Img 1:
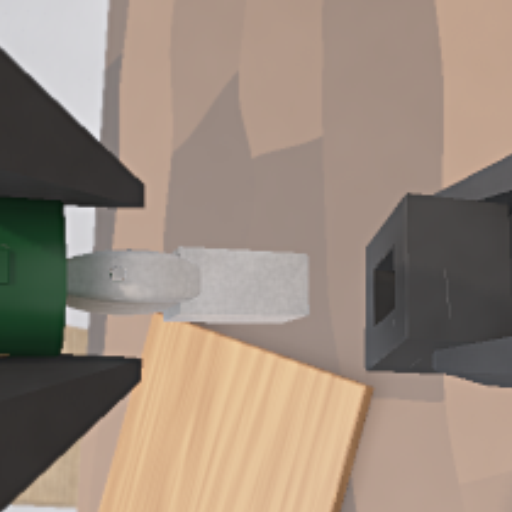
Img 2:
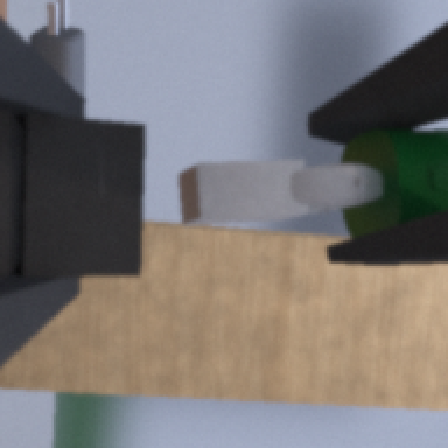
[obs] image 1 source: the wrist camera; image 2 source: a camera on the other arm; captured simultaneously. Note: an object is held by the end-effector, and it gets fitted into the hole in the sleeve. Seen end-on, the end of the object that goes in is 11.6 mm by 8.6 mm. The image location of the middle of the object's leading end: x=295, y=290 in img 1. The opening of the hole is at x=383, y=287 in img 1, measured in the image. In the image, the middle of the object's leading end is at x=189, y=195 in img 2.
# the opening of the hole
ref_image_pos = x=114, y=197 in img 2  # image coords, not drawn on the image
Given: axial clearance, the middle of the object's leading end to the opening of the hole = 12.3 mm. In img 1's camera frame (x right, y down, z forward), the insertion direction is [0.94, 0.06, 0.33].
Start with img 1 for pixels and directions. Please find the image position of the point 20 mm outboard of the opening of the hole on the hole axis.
x=242, y=276
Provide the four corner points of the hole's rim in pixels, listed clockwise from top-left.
x=393, y=244, x=394, y=307, x=373, y=327, x=373, y=269
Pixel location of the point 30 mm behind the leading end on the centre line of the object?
x=66, y=282
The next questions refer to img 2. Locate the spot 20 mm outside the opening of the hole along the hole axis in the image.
x=239, y=202
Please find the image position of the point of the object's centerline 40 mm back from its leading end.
x=413, y=186
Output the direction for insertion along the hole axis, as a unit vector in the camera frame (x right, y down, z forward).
[-0.79, 0.00, -0.61]
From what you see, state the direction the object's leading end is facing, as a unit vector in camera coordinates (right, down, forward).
[-0.88, 0.07, -0.47]
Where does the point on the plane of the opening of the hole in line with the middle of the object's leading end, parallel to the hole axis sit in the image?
x=109, y=191
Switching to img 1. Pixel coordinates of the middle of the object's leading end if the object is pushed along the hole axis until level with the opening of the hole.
x=380, y=296
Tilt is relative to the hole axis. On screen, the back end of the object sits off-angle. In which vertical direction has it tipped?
Down
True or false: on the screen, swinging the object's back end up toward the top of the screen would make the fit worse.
False
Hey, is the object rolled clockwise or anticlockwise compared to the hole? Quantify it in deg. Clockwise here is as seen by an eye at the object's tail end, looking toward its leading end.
clockwise, 8°
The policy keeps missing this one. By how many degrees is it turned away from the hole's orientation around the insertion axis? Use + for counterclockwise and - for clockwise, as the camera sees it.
-8°
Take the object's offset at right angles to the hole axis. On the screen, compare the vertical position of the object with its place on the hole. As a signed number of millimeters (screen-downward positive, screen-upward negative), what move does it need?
-1 mm
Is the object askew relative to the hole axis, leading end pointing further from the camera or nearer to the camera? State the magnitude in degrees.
further, 10°
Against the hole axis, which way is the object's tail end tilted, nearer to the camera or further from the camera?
nearer
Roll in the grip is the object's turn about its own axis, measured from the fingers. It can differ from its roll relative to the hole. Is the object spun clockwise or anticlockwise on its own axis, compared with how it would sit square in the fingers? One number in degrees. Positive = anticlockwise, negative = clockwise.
+9
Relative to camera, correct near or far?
Near
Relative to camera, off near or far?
Far
